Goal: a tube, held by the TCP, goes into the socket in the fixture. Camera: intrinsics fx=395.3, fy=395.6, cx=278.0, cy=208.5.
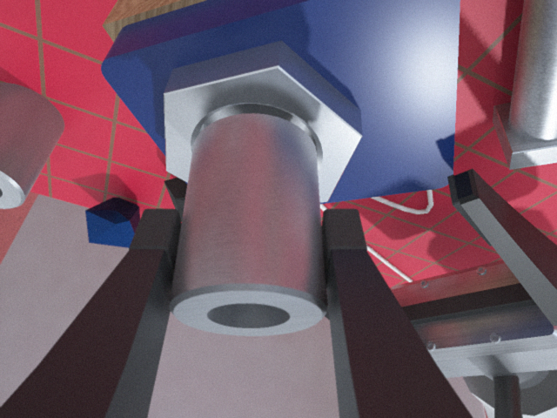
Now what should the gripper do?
Tilt the tube's tail end 4.7° left and 3.0° to the near side, pivoting on its leading end. Shift the tube 4.7 mm to the far side. Then push it straight in.
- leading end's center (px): (255, 158)
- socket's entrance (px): (256, 155)
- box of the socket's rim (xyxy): [196, 108, 316, 192]
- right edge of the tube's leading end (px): (315, 164)
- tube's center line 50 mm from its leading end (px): (248, 313)
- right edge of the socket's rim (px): (315, 164)
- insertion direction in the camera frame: [0.07, -0.81, 0.58]
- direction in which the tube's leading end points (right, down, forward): [0.00, -0.85, 0.53]
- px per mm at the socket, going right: 3.0
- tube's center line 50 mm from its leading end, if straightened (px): (232, 308)
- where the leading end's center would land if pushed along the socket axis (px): (257, 145)
